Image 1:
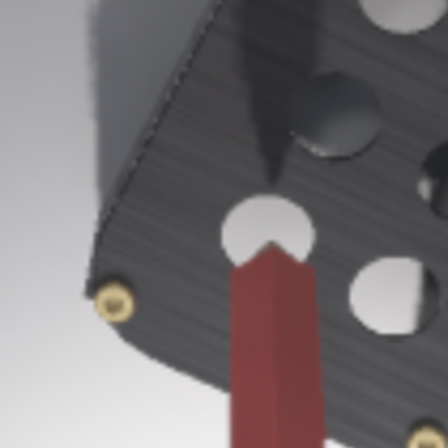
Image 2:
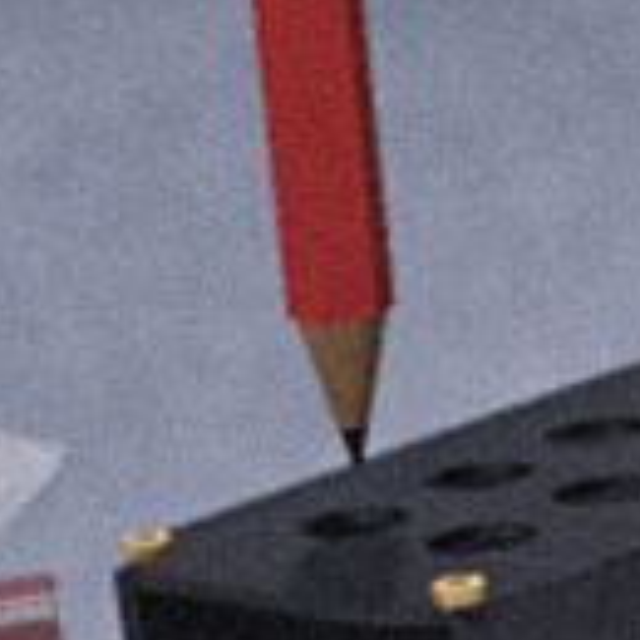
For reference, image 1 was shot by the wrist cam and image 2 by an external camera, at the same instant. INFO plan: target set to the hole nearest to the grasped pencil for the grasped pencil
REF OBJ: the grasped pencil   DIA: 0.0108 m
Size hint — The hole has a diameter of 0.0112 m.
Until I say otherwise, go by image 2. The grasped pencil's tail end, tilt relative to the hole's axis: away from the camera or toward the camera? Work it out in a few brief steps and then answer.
If it were straight, the grasped pencil would be seen about 77° from end-on
It's seen about 78° from end-on
Its tail end leans 78 - 77 = 1° away from the camera, so its leading end points toward the camera
Answer: Away
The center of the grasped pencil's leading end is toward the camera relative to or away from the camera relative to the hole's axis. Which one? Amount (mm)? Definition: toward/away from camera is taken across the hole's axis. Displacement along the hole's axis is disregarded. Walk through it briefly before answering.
Image 2: leading end at (357, 463), hole at (354, 522)
Image 1: leading end at (271, 244), hole at (267, 238)
Let g be the gap along the axis, d the offset away from image 2's camera, and s the offset to the right in image 2
s ≈ 1.1 mm
In image 2 it looks 5.6 mm out along the axis: 0.97 g + 0.24 d = 5.6
In image 1 it looks 0.6 mm out along the axis: 0.39 g - 0.85 d - 0.35 s = 0.6
Solving: g = 5.4 mm, d = 1.3 mm
Answer: Away, 1.3 mm
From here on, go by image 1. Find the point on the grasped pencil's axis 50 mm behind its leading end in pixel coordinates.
(276, 421)
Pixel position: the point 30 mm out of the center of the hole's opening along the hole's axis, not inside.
(265, 344)
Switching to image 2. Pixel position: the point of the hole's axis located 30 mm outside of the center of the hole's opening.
(312, 218)
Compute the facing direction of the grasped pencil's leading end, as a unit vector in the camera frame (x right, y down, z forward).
[0.11, 0.95, 0.31]
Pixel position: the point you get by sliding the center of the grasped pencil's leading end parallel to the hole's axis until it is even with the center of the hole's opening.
(365, 517)
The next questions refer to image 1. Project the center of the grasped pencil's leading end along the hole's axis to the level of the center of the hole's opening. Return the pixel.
(272, 226)
